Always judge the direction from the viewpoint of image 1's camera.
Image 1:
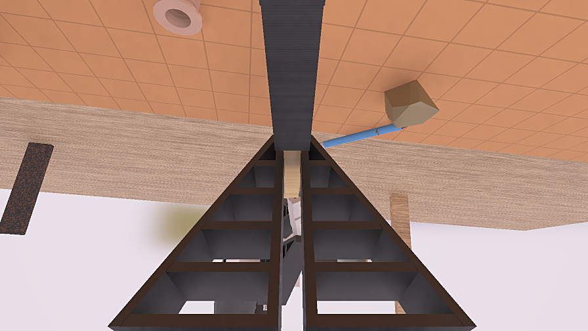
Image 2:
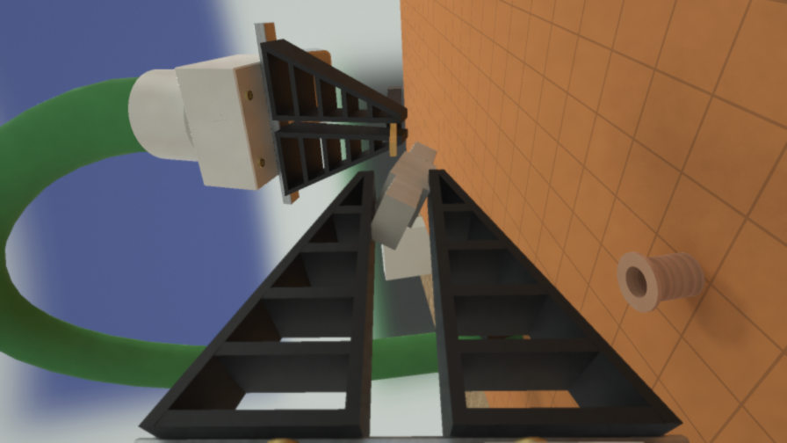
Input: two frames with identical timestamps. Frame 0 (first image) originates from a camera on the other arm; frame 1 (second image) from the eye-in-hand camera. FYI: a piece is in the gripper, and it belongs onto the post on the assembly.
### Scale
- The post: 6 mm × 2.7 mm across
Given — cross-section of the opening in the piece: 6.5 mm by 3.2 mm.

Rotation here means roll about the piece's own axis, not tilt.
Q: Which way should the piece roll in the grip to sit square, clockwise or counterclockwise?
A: clockwise
